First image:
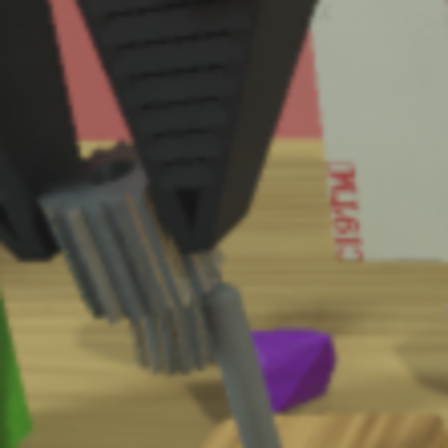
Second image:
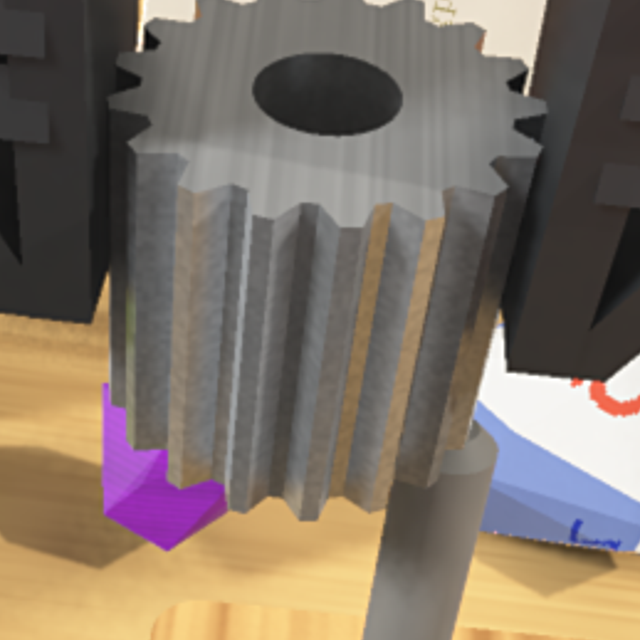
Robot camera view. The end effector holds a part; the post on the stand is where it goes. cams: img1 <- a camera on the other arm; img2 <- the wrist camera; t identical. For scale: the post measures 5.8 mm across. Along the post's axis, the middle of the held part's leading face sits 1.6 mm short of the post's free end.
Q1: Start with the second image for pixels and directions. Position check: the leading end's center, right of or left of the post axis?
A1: left

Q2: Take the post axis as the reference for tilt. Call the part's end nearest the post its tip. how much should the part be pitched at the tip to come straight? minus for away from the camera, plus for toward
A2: +8°

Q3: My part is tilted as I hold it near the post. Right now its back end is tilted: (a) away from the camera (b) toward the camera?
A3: b

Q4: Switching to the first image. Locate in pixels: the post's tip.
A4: (217, 287)

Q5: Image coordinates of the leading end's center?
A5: (155, 281)

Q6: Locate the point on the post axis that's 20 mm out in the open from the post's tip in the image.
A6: (181, 157)

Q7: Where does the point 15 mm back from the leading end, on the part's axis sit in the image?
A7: (120, 193)

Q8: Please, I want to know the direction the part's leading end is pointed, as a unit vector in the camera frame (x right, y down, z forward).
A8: [0.25, 0.84, 0.48]

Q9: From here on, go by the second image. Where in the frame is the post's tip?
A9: (453, 426)

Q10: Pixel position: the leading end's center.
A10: (291, 388)

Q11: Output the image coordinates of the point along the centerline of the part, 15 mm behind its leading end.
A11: (319, 157)

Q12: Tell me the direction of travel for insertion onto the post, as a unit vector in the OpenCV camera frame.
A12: [-0.06, 0.71, 0.70]

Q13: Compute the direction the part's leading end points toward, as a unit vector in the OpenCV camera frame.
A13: [-0.04, 0.61, 0.79]

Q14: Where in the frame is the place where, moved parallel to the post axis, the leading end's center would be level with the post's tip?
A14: (288, 410)

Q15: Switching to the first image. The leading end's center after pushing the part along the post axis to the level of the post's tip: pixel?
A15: (158, 291)

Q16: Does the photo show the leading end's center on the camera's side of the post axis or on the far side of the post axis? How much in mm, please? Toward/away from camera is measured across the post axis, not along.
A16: far side, 4.9 mm

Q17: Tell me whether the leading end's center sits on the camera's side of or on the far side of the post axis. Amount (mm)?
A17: far side, 4.9 mm
